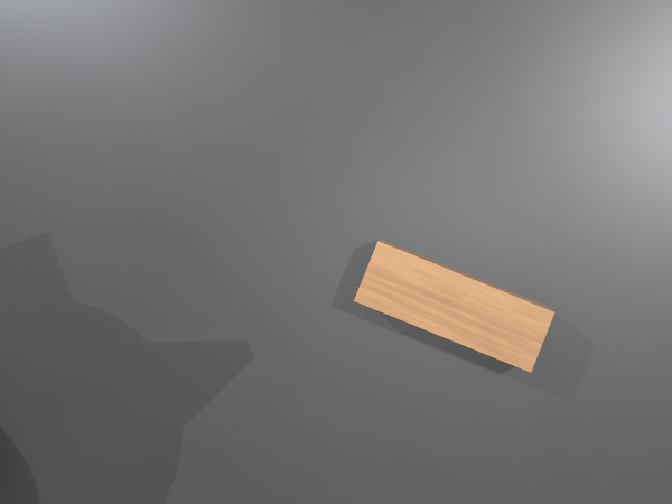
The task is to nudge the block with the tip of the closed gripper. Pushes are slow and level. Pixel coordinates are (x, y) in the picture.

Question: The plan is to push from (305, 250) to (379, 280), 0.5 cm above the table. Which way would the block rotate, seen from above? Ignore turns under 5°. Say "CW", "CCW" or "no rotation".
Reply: no rotation
